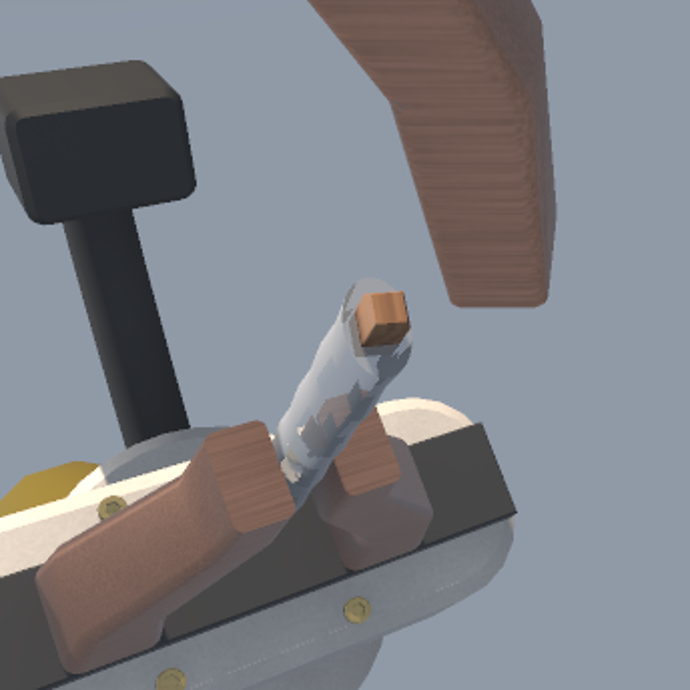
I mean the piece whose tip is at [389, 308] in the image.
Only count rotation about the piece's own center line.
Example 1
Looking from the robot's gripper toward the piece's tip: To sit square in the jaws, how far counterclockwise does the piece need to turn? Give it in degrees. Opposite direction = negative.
-10
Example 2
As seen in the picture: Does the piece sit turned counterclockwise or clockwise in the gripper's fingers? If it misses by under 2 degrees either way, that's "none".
Clockwise
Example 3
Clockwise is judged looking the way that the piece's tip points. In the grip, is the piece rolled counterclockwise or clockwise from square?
Counterclockwise
